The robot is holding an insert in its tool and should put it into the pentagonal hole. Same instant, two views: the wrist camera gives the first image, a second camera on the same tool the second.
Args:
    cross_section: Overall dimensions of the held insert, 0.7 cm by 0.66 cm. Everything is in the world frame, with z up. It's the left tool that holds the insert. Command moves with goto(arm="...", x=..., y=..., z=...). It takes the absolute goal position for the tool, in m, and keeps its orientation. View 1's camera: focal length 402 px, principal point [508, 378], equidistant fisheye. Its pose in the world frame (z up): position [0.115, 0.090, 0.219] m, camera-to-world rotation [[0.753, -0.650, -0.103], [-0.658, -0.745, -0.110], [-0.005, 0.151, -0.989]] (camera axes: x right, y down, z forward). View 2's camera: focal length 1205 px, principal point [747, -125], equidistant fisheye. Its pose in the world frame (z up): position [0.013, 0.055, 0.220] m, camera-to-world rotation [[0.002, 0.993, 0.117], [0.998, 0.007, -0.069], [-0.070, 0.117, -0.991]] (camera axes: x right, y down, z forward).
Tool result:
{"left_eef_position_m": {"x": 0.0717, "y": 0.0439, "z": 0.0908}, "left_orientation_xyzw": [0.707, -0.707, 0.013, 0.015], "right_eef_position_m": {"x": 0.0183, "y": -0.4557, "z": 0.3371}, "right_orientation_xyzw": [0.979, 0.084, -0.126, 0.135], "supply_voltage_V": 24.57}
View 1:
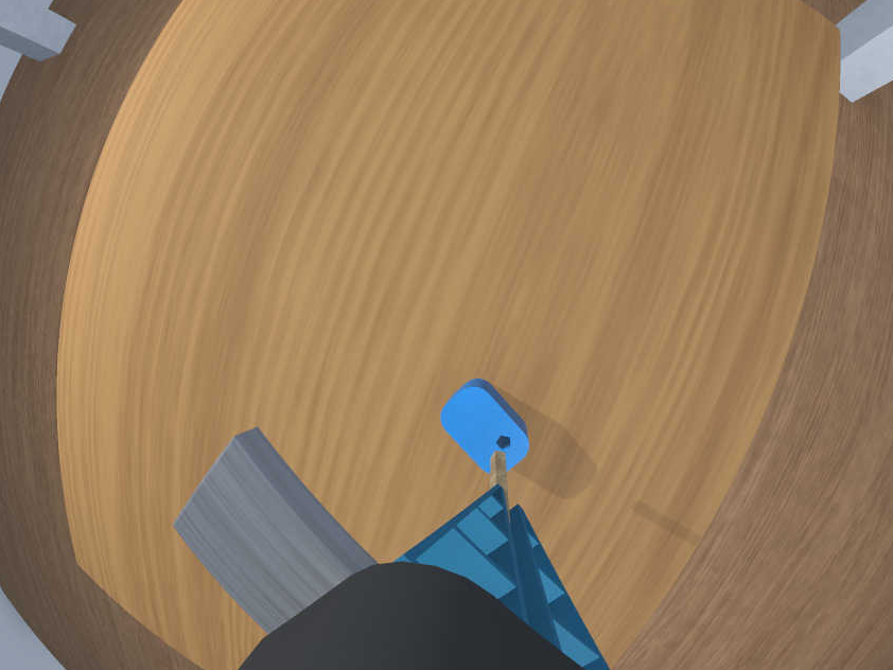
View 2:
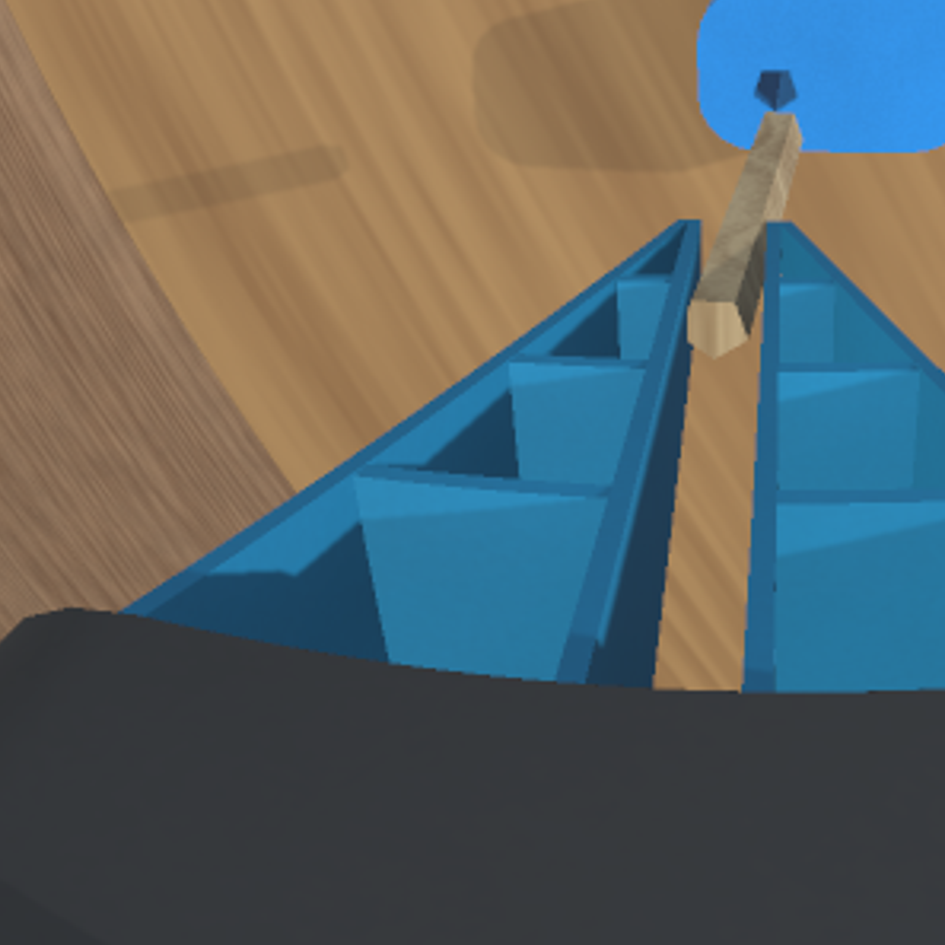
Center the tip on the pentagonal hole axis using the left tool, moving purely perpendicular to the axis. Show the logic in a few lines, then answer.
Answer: Now at {"x": 0.0717, "y": 0.0439, "z": 0.0908}
Move by {"x": 0.0009, "y": -0.0018, "z": 0.0000}
x: 0.0717 + 0.0009 = 0.0726
y: 0.0439 - 0.0018 = 0.0421
z: 0.0908 + 0.0000 = 0.0908
=> goto(arm="left", x=0.0726, y=0.0421, z=0.0908)
